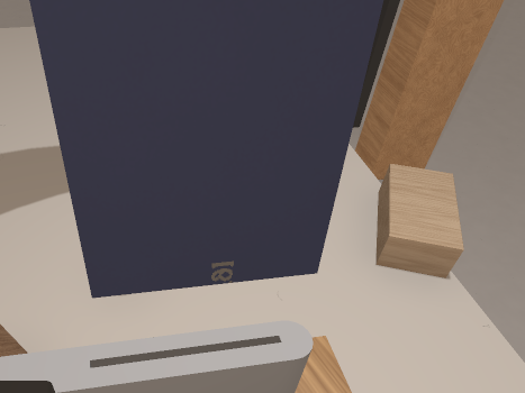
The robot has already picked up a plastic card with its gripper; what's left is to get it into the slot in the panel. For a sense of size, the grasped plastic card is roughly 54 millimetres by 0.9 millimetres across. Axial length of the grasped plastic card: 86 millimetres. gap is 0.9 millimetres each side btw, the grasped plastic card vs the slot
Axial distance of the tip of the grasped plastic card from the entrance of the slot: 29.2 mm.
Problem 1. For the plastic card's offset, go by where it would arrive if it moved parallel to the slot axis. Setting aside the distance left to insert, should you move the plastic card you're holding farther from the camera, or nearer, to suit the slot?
Farther
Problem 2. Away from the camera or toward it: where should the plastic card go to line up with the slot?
Away from it
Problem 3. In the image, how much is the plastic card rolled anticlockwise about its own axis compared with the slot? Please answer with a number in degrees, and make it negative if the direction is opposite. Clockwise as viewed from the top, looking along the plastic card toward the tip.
-0.9
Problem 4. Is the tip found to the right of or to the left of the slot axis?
Right
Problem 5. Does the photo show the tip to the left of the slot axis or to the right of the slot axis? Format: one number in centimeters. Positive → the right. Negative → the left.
0.42
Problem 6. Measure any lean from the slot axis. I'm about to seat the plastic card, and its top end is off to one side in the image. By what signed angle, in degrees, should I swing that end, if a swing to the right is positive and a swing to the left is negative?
1.8°
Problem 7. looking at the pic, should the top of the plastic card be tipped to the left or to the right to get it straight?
right
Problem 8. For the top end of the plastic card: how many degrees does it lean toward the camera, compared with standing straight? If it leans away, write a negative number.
-6.2°
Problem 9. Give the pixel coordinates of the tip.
(207, 284)
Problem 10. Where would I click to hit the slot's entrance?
(187, 351)
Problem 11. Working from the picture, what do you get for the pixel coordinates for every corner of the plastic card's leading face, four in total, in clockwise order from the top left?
(98, 295), (310, 272), (311, 274), (98, 298)
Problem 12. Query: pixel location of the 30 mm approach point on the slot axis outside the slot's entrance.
(189, 277)
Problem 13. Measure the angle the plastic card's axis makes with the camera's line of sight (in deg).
50.3 deg
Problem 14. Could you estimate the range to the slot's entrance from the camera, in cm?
13.2 cm
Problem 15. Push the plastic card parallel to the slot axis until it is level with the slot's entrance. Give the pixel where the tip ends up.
(202, 355)
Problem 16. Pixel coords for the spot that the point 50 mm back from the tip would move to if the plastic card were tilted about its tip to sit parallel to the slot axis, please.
(224, 54)
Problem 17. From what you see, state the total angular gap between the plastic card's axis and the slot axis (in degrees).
6.5 deg
